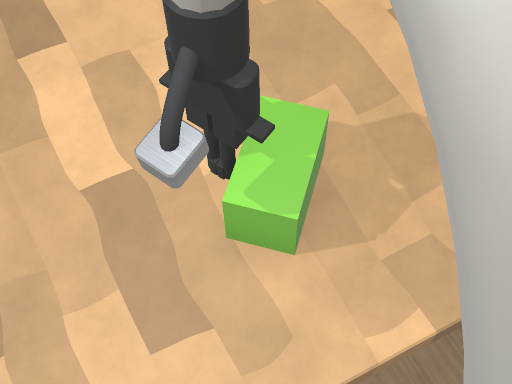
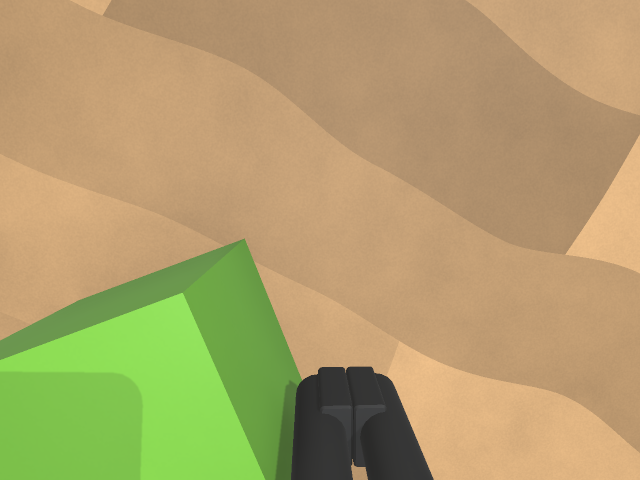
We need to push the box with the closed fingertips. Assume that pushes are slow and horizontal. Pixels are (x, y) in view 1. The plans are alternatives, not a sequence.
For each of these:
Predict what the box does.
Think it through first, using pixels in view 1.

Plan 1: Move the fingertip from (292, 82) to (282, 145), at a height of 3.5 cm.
Center of mass: (277, 175)
The line of the push goes through the center of mass.
That leaves almost no lever to turn it.
Answer: It slides along with almost no turn.

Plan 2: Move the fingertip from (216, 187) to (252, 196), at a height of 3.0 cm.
Center of mass: (277, 175)
Looking along the push, its line passes 2.4 cm right of the center of mass.
Pushing on the right turns it counterclockwise.
Answer: It slides, and turns counterclockwise by about 20° (seen from above).

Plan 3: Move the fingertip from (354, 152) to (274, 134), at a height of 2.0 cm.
Center of mass: (277, 175)
Looking along the push, its line passes 5.1 cm right of the center of mass.
Pushing on the right turns it counterclockwise.
Answer: It slides, and turns counterclockwise by about 40° (seen from above).

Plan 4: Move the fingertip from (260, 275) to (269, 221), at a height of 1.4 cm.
Center of mass: (277, 175)
The line of the push goes through the center of mass.
That leaves almost no lever to turn it.
Answer: It slides along with almost no turn.

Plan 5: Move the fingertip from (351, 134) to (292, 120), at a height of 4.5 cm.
Center of mass: (277, 175)
Looking along the push, its line passes 5.3 cm right of the center of mass.
Pushing on the right turns it counterclockwise.
Answer: It slides, and turns counterclockwise by about 30° (seen from above).

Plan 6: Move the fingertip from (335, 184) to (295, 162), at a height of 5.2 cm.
Center of mass: (277, 175)
Looking along the push, its line passes 1.0 cm right of the center of mass.
Pushing on the right turns it counterclockwise.
Answer: It slides, and turns counterclockwise by about 15° (seen from above).

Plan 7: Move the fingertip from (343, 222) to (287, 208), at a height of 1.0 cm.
Center of mass: (277, 175)
Looking along the push, its line passes 1.8 cm left of the center of mass.
Pushing on the left turns it clockwise.
Answer: It slides, and turns clockwise by about 20° (seen from above).

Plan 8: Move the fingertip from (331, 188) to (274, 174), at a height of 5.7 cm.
Center of mass: (277, 175)
Looking along the push, its line passes 1.4 cm left of the center of mass.
Pushing on the left turns it clockwise.
Answer: It slides, and turns clockwise by about 25° (seen from above).
